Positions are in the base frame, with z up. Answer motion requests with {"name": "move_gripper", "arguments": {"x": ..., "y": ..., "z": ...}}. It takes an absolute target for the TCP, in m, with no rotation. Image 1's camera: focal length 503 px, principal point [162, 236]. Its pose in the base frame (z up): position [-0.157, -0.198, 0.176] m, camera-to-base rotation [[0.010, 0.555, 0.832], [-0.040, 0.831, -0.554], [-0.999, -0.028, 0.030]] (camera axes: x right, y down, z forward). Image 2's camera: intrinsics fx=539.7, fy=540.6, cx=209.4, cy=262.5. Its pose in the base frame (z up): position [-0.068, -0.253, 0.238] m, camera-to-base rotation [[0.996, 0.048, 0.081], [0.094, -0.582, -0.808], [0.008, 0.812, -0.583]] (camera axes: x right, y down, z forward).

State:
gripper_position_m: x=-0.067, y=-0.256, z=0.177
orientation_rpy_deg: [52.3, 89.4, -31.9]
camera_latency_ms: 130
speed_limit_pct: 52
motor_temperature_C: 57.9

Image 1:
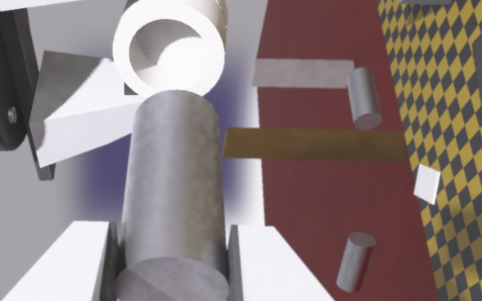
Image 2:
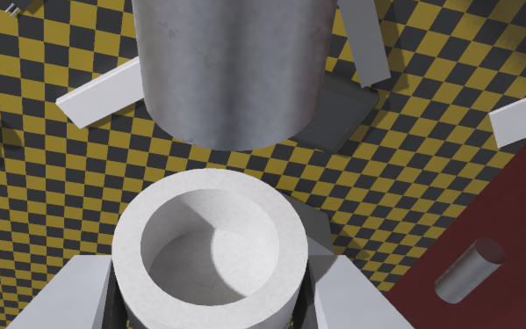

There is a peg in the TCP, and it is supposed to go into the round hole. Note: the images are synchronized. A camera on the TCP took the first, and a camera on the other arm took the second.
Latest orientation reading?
[52.3, 89.4, -31.9]
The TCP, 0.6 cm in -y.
{"name": "move_gripper", "arguments": {"x": -0.067, "y": -0.262, "z": 0.177}}
